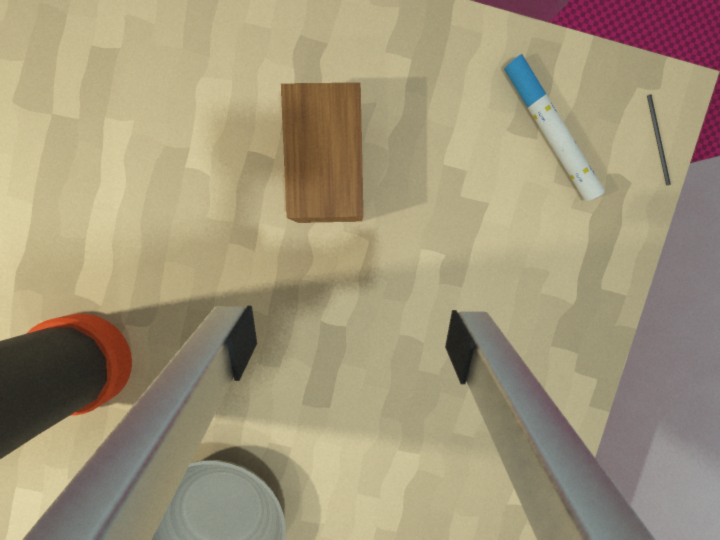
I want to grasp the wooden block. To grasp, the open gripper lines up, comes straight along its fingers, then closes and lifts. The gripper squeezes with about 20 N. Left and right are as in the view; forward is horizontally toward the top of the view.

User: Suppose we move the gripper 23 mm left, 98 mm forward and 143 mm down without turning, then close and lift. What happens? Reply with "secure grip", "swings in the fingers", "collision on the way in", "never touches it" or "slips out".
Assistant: secure grip

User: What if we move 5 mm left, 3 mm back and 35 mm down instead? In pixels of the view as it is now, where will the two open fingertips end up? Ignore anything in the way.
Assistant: [268, 311] and [413, 314]

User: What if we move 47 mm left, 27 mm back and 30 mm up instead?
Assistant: [27, 462] and [299, 465]

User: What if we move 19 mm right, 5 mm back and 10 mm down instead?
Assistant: [314, 330] and [489, 334]

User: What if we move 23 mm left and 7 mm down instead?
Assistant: [199, 320] and [381, 323]

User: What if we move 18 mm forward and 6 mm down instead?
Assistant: [259, 271] and [443, 275]

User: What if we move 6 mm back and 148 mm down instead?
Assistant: [313, 285] and [393, 287]

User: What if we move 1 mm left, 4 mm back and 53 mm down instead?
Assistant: [286, 306] and [413, 308]

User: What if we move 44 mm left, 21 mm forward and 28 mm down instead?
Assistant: [173, 261] and [329, 265]
